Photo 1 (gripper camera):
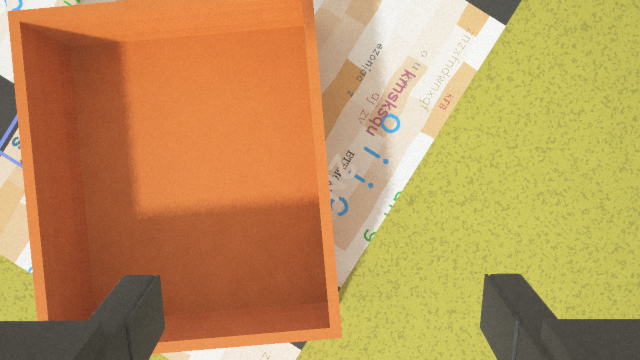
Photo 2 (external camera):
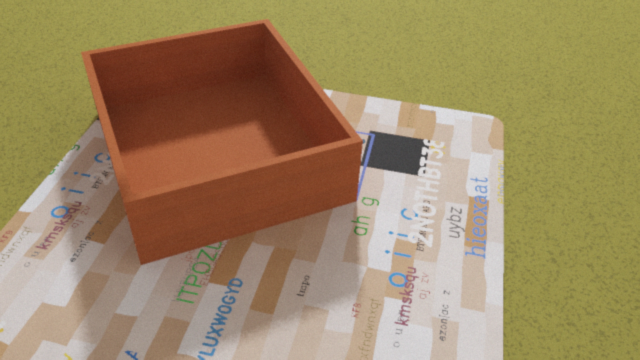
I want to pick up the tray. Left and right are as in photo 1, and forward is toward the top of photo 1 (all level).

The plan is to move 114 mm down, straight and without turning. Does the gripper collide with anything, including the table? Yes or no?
Yes
